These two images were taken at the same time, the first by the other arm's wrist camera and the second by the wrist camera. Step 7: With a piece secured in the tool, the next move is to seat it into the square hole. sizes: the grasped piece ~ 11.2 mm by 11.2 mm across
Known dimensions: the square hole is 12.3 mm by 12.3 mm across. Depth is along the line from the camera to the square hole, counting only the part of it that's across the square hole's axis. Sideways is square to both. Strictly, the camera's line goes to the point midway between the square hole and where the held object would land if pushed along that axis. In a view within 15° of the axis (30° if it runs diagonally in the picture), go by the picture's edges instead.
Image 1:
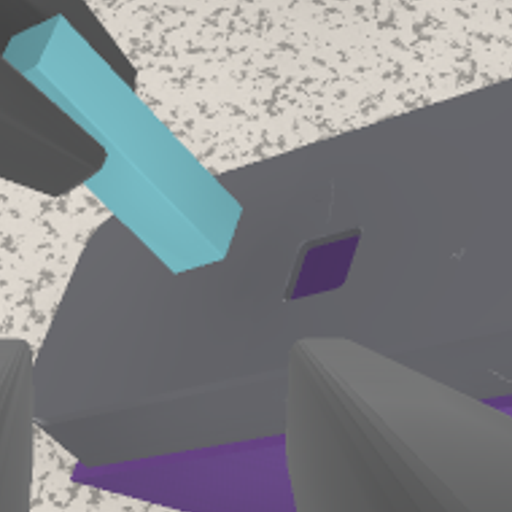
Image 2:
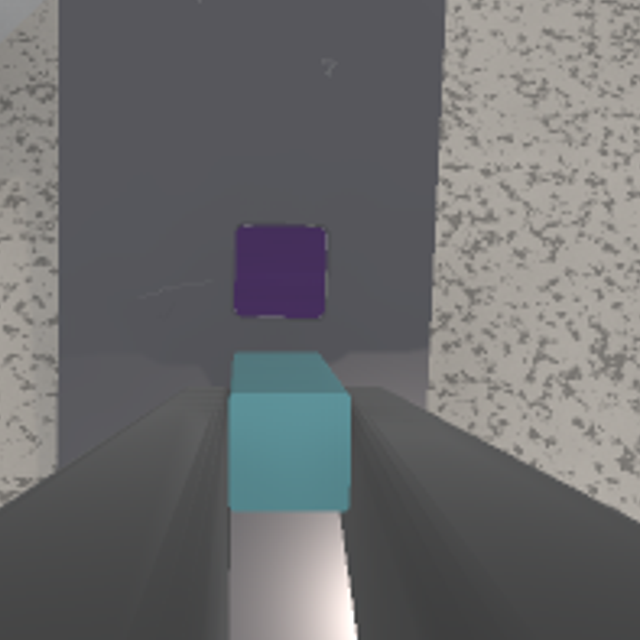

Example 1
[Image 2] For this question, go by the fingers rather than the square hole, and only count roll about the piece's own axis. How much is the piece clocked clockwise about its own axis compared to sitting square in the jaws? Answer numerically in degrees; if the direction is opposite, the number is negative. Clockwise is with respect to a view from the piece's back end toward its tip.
0

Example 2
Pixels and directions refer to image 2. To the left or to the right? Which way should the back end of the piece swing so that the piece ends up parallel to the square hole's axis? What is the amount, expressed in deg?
0 degrees

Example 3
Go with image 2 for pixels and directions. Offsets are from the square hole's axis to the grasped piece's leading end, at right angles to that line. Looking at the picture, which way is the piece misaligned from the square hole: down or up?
Down
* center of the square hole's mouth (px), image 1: (321,263)
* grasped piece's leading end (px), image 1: (207,240)
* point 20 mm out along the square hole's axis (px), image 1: (245,182)
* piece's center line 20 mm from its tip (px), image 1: (129,159)
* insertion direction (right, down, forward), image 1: [0.64, 0.57, 0.52]
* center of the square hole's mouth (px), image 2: (280,272)
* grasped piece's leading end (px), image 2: (277,396)
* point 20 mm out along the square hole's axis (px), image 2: (287,275)
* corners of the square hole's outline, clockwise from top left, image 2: (236,224), (328,226), (325,319), (233,317)
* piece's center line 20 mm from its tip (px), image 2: (281,417)
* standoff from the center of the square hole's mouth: 11 mm
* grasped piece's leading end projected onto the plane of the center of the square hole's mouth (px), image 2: (274,386)
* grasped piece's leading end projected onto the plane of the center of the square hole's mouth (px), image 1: (247,280)

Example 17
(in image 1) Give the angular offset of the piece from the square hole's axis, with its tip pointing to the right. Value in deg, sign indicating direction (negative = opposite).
0
